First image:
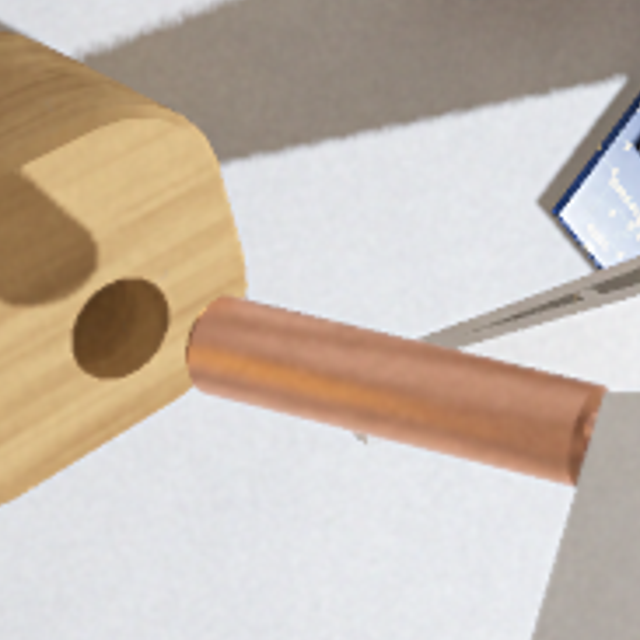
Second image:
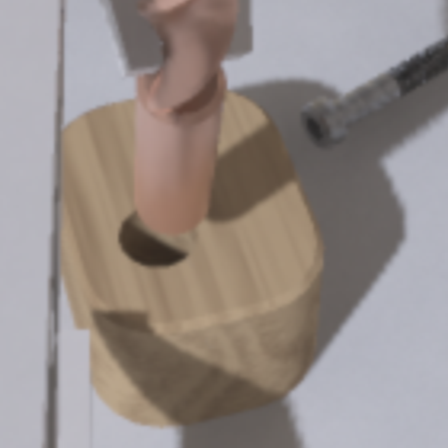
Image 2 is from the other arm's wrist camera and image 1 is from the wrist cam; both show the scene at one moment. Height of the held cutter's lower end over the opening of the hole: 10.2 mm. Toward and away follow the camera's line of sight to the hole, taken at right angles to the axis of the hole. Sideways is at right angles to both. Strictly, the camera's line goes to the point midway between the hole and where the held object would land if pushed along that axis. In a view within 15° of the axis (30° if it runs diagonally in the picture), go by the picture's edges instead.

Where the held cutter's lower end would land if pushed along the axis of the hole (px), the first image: (144,302)
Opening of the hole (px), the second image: (158,235)
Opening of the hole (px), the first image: (121,329)
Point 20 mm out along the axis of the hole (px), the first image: (253,411)
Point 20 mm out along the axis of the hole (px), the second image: (153,135)
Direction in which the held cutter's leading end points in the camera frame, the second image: [-0.04, 0.38, 0.92]
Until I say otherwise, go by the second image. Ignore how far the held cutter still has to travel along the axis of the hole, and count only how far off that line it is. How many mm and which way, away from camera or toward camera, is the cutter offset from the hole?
2.6 mm toward the camera.
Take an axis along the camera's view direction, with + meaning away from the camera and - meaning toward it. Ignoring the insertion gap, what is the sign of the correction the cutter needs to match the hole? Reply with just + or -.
+
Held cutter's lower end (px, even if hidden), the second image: (172,201)
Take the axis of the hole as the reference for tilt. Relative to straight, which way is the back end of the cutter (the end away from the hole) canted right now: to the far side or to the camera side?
Camera side
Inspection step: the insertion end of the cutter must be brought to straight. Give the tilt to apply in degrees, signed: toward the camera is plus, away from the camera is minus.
21°
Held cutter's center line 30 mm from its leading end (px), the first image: (504,415)
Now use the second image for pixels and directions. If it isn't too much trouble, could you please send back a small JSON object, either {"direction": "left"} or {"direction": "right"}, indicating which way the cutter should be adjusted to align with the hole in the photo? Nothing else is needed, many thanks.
{"direction": "left"}
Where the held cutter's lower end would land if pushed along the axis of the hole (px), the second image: (173,250)
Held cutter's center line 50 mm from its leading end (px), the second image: (184,37)
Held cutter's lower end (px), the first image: (210,342)
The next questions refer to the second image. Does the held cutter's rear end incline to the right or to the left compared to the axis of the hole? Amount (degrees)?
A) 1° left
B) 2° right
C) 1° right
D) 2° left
B
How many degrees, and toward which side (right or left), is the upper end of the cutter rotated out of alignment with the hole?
2° to the right
